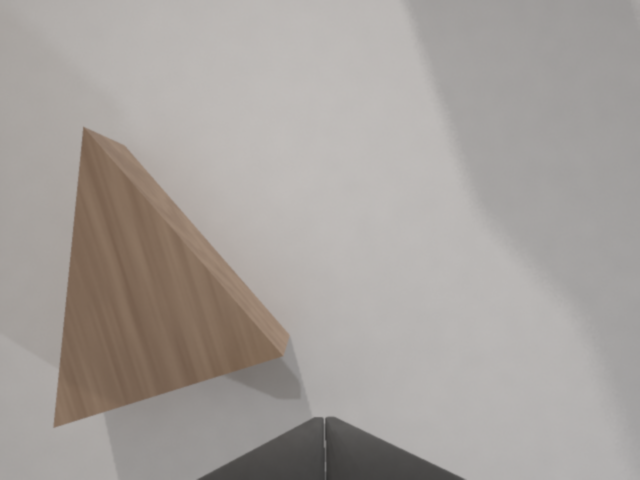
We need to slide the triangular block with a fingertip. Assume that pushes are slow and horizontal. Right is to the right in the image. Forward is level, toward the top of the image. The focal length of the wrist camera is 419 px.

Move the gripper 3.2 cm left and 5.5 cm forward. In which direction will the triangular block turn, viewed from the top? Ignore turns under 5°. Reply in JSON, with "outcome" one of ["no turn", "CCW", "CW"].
{"outcome": "CCW"}

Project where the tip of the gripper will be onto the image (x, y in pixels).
[225, 253]

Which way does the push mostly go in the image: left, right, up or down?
up
